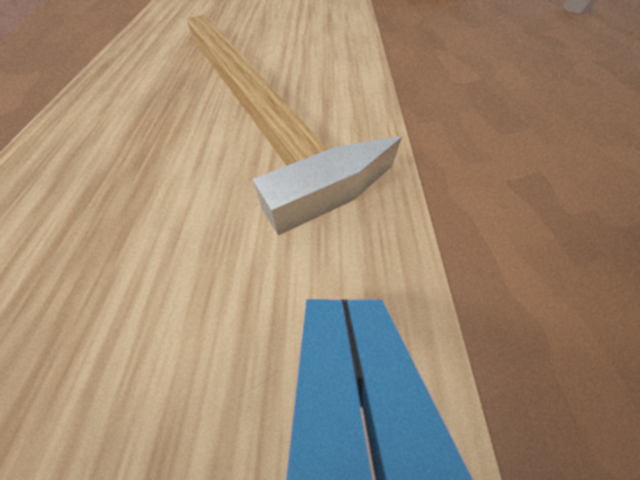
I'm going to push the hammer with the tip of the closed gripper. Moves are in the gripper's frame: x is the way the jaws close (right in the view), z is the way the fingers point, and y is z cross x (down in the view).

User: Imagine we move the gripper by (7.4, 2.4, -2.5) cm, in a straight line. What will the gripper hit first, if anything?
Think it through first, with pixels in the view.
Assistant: Path of the gripper's tip: (343, 309) to (576, 418)
Height above the table: 1.8 cm to 1.8 cm
Nothing is in the way.
Answer: Nothing
